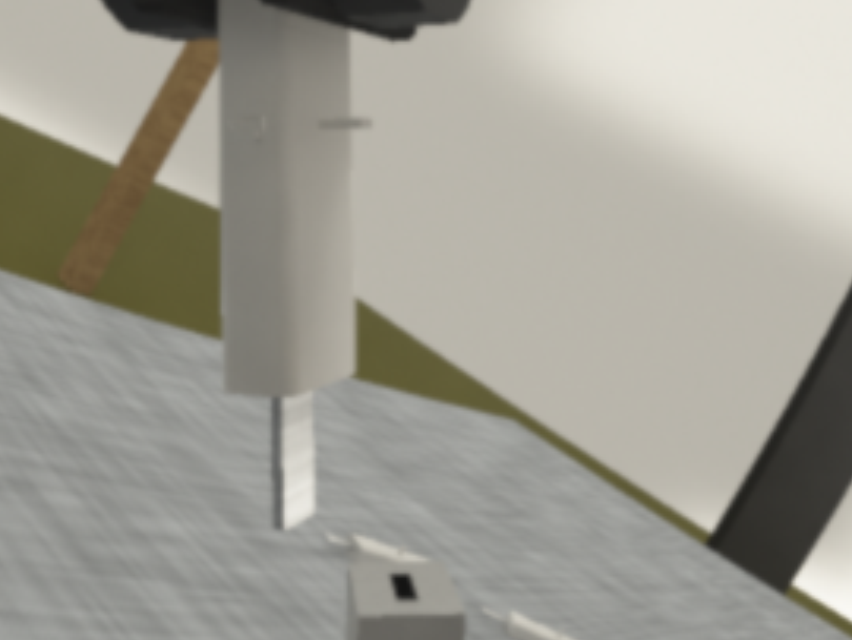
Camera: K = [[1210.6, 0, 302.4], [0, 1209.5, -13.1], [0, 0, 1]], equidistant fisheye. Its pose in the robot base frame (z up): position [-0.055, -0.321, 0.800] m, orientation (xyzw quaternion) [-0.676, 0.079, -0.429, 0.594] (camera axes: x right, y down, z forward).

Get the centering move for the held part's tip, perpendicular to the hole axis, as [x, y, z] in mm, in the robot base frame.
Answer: [4.3, -4.2, 3.2]
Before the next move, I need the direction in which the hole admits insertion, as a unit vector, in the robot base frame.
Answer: [0.29, -0.37, -0.88]
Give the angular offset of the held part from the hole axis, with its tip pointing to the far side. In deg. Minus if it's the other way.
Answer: -1
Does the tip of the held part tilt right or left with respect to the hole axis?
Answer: right
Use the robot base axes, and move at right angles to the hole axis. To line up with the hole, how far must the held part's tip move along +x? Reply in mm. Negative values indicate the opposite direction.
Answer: 4
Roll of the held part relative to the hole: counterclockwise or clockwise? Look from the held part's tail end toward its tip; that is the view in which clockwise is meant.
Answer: clockwise
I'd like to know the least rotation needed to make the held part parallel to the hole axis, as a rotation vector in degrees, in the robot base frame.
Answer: [2, 1, 0]
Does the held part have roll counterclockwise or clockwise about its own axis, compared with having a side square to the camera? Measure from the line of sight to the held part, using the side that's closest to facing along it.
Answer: clockwise
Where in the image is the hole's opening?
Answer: (403, 587)
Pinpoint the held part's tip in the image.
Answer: (294, 521)
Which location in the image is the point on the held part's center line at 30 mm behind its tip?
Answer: (286, 32)
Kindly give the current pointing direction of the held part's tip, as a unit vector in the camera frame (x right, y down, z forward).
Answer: [0.01, 0.99, -0.15]
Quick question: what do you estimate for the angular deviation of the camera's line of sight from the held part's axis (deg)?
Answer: 73 degrees
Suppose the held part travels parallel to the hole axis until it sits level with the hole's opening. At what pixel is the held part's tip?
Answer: (292, 586)
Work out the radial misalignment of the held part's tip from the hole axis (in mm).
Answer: 7 mm
